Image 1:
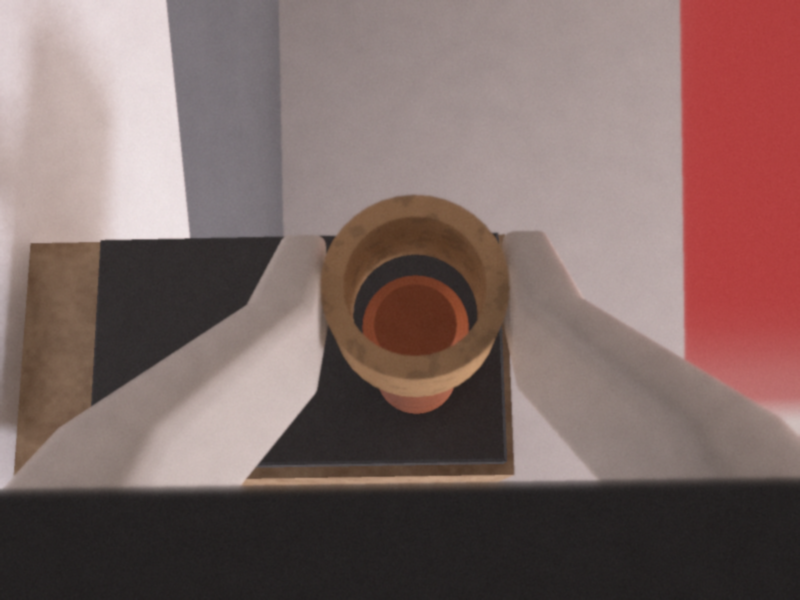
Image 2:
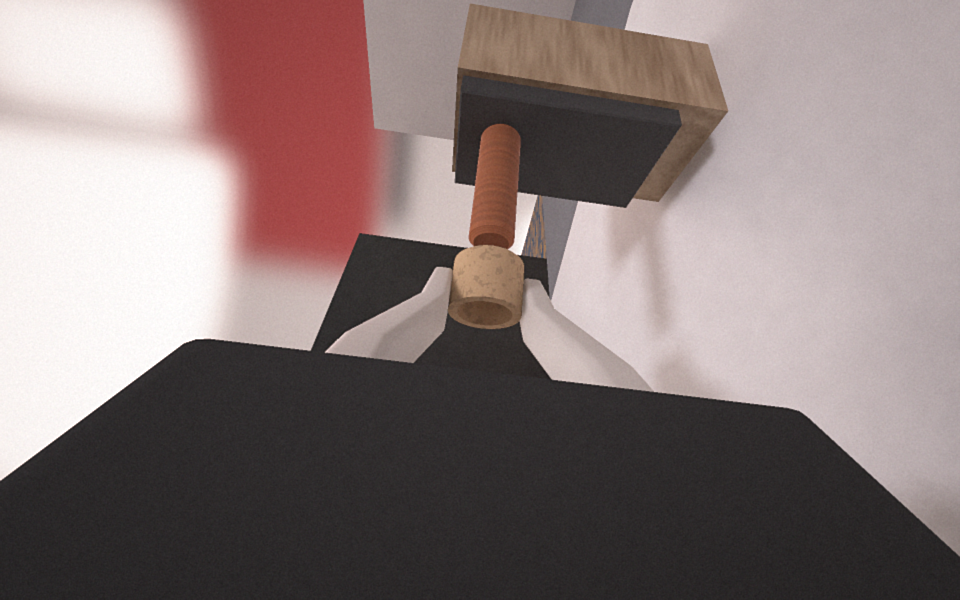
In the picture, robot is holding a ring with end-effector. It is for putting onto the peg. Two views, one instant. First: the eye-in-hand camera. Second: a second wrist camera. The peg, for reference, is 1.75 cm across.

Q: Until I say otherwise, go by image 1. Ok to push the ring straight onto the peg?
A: Yes. It's lined up and straight, so guide it straight on.
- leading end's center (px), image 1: x=415, y=314
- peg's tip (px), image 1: x=415, y=324
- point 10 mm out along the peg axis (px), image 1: x=415, y=311
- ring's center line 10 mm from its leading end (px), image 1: x=415, y=300
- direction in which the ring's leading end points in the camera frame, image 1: [0.02, 0.21, 0.98]
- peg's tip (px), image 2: x=491, y=243
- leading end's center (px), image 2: x=489, y=265
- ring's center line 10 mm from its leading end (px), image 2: x=486, y=289
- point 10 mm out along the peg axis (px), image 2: x=488, y=266
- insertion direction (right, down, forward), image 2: [0.09, -0.89, 0.46]
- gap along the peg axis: 9.8 mm
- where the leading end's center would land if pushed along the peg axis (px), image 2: x=491, y=243
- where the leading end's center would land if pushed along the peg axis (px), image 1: x=415, y=326
